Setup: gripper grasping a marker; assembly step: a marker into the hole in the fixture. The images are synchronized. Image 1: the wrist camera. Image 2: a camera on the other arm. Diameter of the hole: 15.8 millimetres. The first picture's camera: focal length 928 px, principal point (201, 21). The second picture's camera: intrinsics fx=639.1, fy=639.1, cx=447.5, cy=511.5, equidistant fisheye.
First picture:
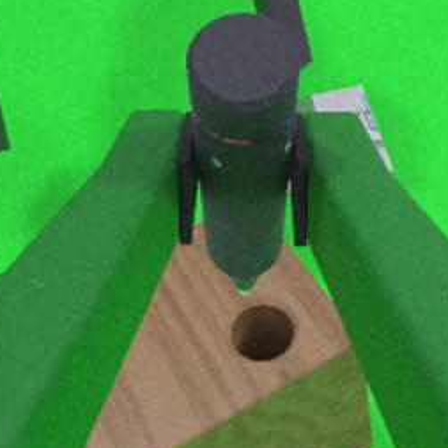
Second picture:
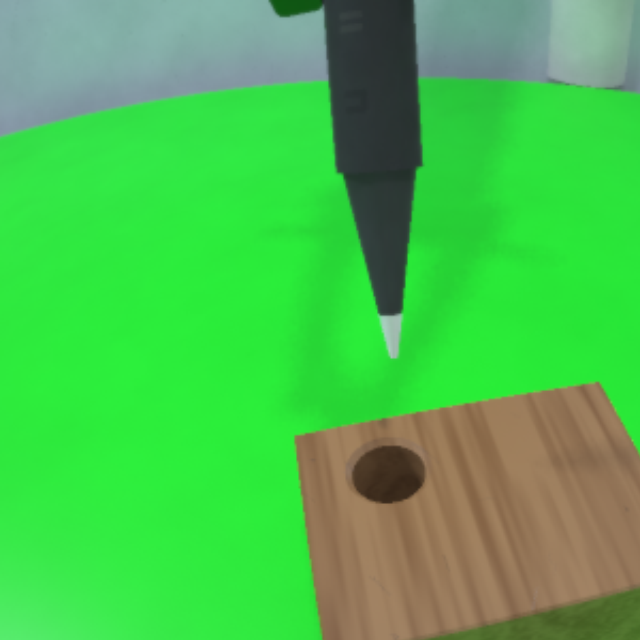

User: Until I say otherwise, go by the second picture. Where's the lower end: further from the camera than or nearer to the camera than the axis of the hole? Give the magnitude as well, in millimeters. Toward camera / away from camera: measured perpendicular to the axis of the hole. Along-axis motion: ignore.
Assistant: further, 6.1 mm
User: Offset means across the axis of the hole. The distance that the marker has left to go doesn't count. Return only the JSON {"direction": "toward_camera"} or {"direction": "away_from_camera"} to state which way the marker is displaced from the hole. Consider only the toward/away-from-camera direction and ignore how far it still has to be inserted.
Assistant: {"direction": "away_from_camera"}
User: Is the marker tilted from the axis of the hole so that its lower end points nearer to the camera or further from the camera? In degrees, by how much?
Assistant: nearer, 20.4°
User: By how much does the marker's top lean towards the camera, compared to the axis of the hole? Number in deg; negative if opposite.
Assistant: -20.4
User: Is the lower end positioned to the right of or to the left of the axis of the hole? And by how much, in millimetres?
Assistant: right, 3.4 mm
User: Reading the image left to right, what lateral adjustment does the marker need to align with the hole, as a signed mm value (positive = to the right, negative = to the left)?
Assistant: -3.4 mm
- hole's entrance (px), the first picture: (261, 329)
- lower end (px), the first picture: (244, 292)
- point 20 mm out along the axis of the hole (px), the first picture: (250, 280)
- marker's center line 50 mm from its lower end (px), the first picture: (243, 211)
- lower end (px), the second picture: (394, 357)
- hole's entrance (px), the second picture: (388, 469)
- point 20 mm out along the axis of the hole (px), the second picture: (380, 402)
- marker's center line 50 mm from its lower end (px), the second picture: (373, 85)
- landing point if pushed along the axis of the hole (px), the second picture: (401, 445)
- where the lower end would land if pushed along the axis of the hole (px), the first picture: (258, 355)
